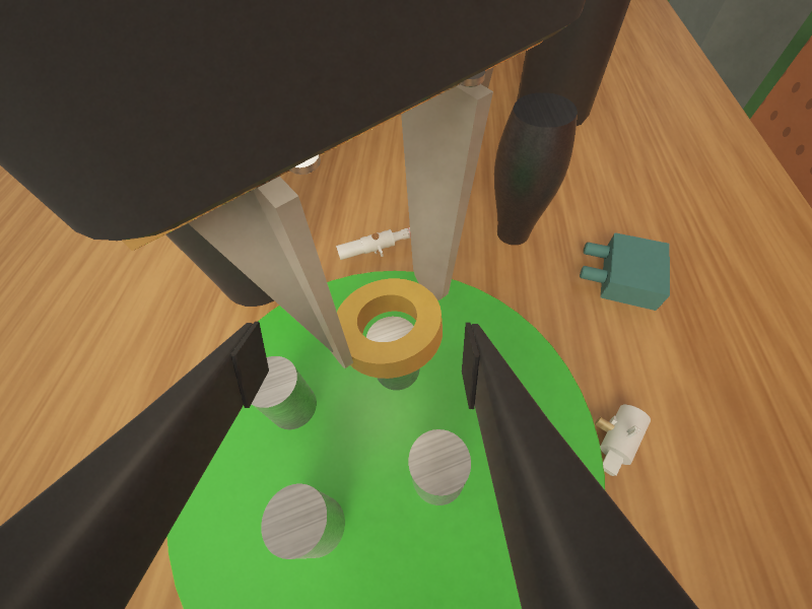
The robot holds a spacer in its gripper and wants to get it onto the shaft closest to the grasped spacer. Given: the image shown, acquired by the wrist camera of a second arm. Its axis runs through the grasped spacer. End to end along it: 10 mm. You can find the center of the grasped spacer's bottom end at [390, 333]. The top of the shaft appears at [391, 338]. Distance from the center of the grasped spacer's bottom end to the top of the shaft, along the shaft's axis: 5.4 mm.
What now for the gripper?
Swing the spacer's rear end 2 degrees to the right and 9 degrees toward the viewer, pivoting on its leading end. Move the spacer 1 mm away from the viewer. Then push it straight on.
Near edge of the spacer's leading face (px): [398, 377]
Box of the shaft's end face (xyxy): [366, 316, 417, 362]
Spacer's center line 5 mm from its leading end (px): [388, 325]
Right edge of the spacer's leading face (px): [441, 322]
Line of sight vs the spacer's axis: 38 degrees
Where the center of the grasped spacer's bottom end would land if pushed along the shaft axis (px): [392, 339]
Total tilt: 9 degrees
